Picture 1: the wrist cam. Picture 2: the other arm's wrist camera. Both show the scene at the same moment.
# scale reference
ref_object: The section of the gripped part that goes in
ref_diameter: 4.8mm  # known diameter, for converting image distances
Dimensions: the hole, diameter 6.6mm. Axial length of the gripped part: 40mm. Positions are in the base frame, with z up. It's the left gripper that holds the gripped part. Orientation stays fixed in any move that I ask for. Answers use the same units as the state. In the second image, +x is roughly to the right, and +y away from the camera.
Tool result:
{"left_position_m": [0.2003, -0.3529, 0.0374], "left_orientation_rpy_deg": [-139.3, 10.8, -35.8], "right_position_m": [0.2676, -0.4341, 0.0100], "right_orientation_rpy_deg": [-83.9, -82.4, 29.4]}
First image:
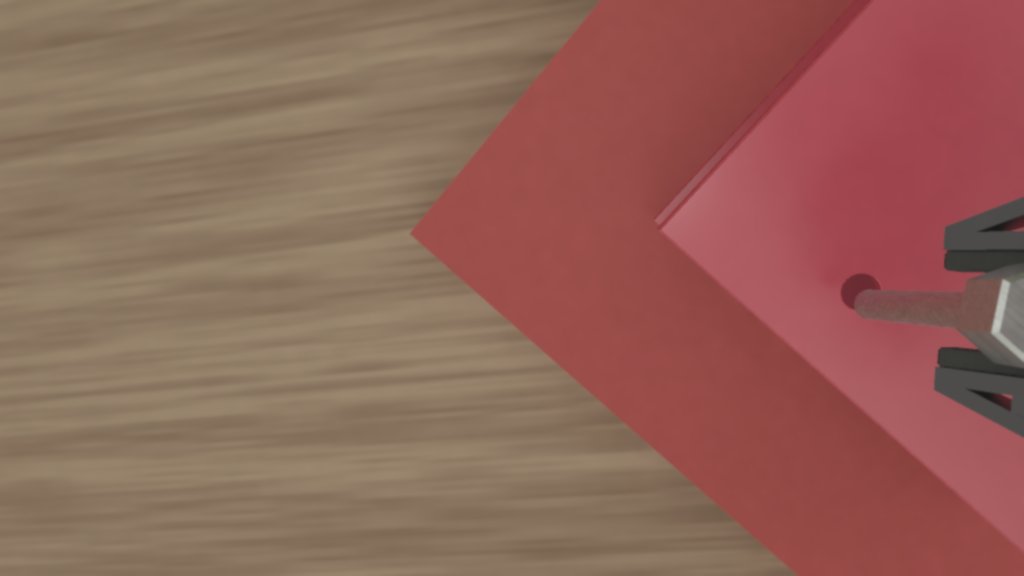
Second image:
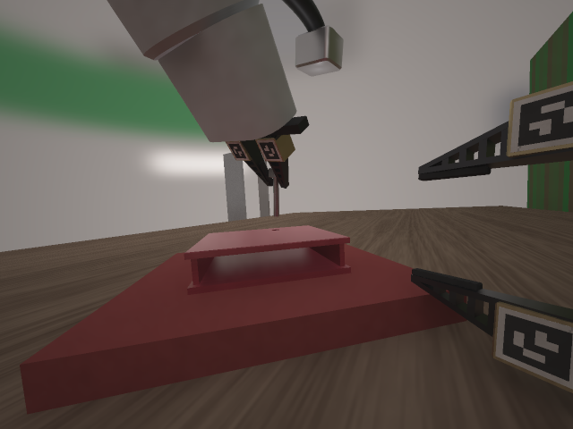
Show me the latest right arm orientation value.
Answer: [-83.9, -82.4, 29.4]
